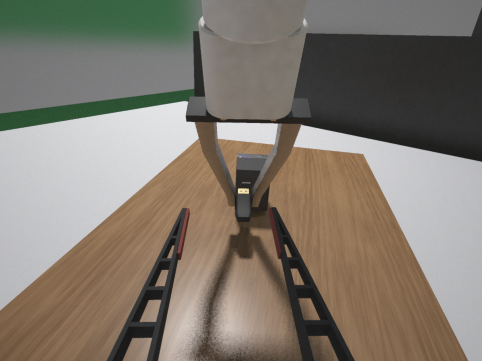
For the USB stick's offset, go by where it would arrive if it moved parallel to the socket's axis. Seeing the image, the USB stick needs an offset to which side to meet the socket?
The right

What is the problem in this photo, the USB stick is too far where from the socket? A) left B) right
A

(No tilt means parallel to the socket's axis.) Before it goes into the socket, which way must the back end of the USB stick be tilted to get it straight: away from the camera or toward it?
The back end must be tilted 6° toward the camera.

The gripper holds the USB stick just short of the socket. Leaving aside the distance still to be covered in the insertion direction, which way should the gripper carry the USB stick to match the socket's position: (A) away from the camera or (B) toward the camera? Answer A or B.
B
